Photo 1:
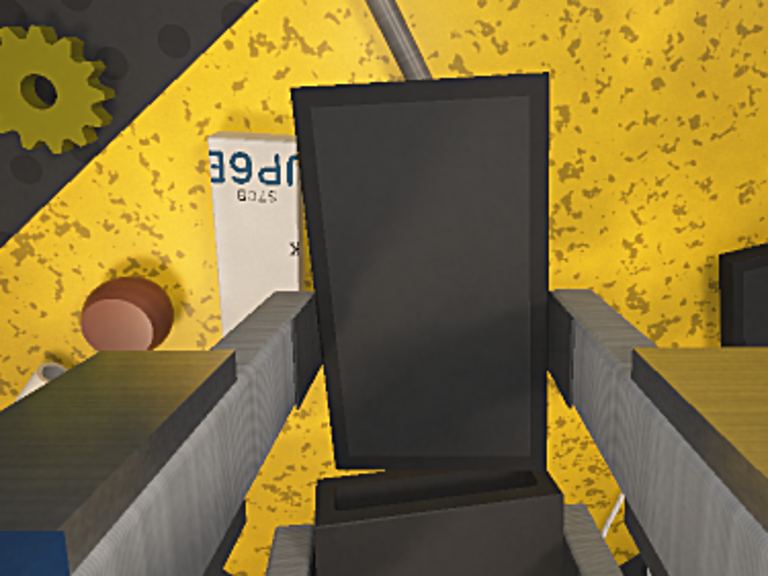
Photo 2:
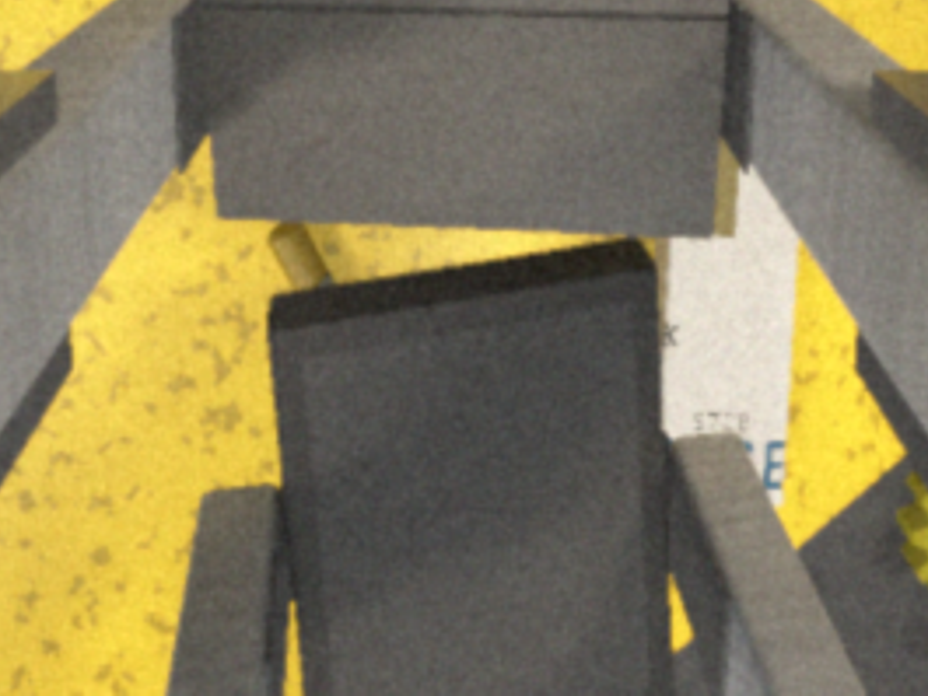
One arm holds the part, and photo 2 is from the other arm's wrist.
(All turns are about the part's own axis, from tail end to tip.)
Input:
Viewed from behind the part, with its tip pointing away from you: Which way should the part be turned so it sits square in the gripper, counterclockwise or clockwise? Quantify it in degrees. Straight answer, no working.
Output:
Counterclockwise, 3 degrees
